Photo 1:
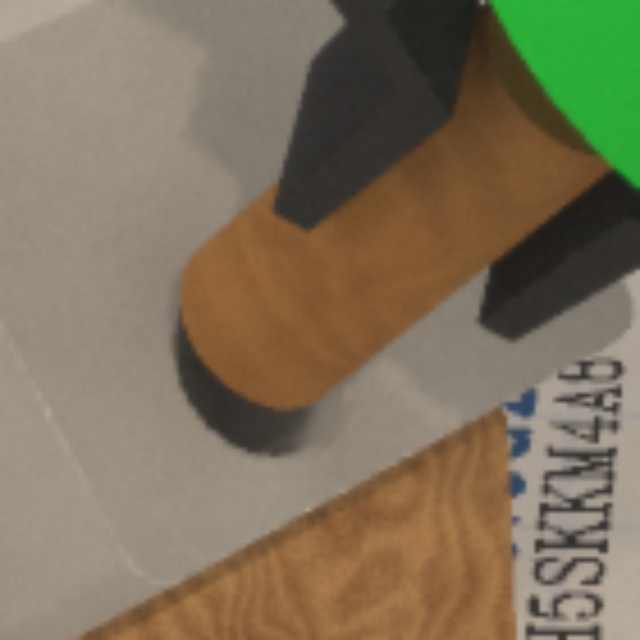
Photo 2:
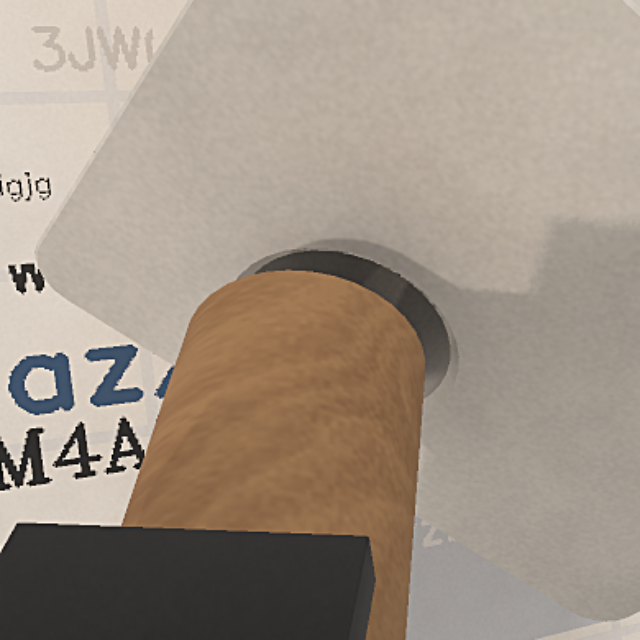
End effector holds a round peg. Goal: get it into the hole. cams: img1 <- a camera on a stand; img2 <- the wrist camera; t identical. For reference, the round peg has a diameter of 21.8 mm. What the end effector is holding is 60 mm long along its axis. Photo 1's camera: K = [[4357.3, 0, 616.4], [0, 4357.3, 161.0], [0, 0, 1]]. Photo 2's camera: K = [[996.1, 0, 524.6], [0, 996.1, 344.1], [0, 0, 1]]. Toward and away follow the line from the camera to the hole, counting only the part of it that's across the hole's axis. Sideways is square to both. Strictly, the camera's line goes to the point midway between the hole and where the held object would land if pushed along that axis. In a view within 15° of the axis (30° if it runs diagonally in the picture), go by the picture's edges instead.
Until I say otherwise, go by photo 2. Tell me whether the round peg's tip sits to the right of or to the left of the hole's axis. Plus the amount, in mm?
Left, 2.3 mm

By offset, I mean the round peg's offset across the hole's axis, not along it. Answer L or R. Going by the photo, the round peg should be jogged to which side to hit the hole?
R

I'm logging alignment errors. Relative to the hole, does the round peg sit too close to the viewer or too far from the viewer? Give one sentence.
It sits too close to the viewer.

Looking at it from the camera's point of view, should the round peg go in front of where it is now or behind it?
behind

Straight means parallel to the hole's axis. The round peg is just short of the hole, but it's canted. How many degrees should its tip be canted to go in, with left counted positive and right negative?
-9.3°

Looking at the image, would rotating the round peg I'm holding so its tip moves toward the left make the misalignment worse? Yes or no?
Yes
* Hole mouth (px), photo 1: (265, 360)
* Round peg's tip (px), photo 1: (262, 320)
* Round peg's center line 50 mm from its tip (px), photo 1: (518, 109)
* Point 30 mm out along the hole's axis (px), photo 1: (401, 279)
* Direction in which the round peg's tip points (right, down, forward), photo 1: [-0.59, 0.47, 0.66]
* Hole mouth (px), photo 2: (341, 344)
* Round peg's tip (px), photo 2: (306, 362)
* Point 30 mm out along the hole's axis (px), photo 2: (233, 597)
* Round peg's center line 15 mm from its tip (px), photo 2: (281, 491)
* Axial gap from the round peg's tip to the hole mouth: 8.2 mm
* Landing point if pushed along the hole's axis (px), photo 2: (333, 305)
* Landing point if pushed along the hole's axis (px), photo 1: (227, 342)
